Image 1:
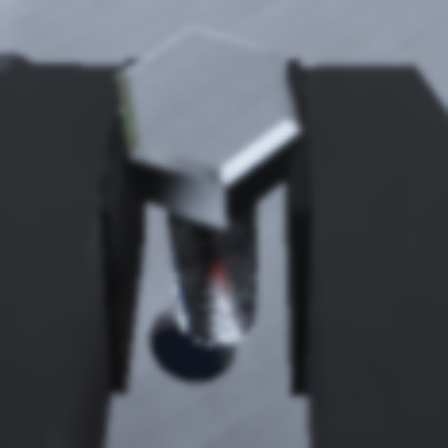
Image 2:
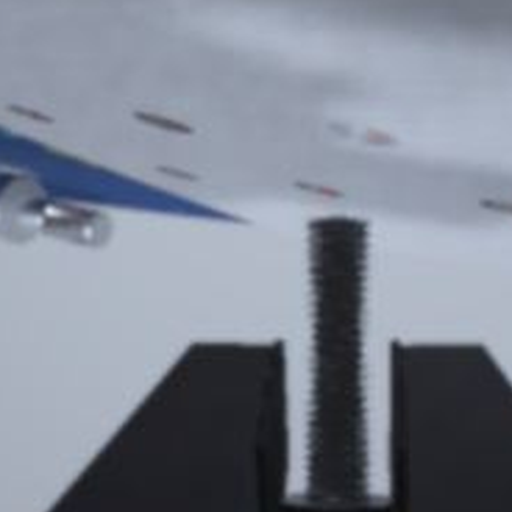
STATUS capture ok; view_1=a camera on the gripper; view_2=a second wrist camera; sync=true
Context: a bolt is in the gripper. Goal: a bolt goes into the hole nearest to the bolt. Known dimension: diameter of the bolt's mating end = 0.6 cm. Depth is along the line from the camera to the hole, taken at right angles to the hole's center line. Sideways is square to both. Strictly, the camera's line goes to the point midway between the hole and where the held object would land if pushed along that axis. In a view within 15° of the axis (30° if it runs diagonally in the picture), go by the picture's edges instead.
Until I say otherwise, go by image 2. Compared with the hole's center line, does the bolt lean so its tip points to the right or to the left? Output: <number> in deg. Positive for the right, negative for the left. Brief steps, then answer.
Tip at [338, 220]
20 mm back along its center line: [337, 446]
If it were straight, that would be at [285, 440]
The difference has a component of 51.9 px to the right
At about 11.61 px/mm, that's 51.9 / 11.61 = 4.5 mm
Its rear end leans asin(4.5 / 20) = 13° that way, so its tip points to the left
Answer: -13
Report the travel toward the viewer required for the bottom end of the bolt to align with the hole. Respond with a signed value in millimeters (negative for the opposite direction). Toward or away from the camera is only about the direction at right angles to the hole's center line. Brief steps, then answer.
Image 2: tip at [338, 220], hole at [362, 135]
Image 1: tip at [217, 312], hole at [192, 342]
Let g be the gap along the axis, d the offset away from image 2's camera, and s the offset to the right in image 2
s ≈ -0.4 mm
In image 2 it looks 7.8 mm out along the axis: 0.98 g + 0.21 d = 7.8
In image 1 it looks 2.9 mm out along the axis: 0.4 g + 0.85 d - 0.33 s = 2.9
Solving: g = 8.1 mm, d = -0.5 mm
Answer: -0.5
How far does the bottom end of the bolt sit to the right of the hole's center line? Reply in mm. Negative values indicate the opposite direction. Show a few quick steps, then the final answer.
Tip at [338, 220], hole at [362, 135]
Gap along the axis ≈ 8.1 mm
Pushed straight in, it lands at [359, 132]
Its miss has a component of 4.0 px to the left
Scale that way ≈ 11.08 px/mm
Offset = 4.0 / 11.08 = 0.4 mm
Answer: -0.4
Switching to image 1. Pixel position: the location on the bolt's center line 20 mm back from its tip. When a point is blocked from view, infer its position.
[210, 186]
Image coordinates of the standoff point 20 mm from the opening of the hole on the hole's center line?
[249, 237]
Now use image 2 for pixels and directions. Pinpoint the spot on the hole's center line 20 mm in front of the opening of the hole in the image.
[311, 351]
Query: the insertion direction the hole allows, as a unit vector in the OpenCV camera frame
[0.22, -0.93, 0.30]
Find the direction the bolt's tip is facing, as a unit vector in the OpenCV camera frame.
[0.00, -0.95, 0.30]
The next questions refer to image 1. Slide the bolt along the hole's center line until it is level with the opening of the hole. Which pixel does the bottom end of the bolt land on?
[196, 350]
